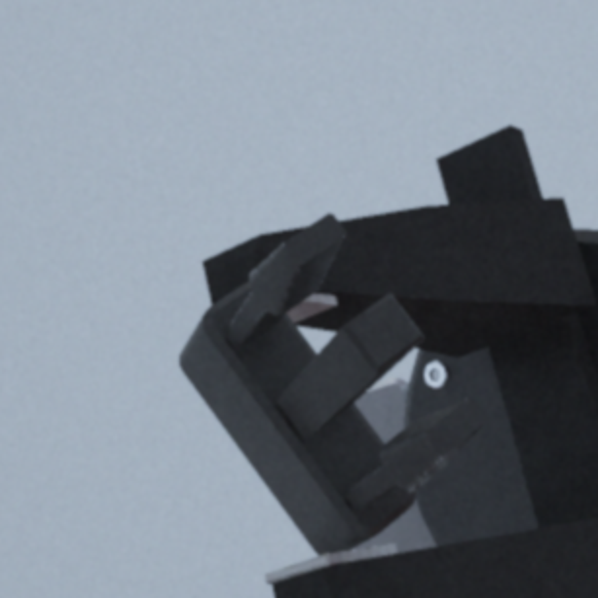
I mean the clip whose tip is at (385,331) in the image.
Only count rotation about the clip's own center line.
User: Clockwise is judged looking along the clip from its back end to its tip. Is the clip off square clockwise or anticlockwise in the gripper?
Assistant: Clockwise
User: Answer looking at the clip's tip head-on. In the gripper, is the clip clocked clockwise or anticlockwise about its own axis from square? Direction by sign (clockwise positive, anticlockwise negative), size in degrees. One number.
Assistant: -25
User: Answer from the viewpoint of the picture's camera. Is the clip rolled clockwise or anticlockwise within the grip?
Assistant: Anticlockwise
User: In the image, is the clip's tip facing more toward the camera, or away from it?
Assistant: Toward
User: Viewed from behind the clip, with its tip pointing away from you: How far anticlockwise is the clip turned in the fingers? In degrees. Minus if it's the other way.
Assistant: -25
